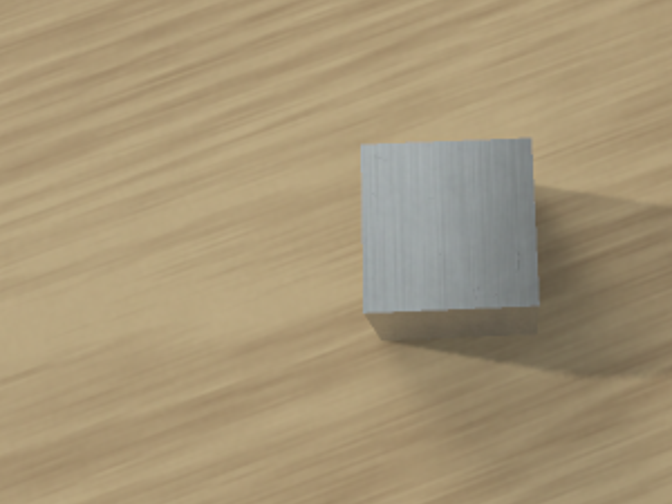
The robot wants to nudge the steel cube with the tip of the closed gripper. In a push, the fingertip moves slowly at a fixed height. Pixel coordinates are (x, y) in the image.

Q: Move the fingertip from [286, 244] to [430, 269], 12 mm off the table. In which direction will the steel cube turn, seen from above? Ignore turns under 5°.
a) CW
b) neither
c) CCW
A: c

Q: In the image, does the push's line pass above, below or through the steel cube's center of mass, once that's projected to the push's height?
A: Below it

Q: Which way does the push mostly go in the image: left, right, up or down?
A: right
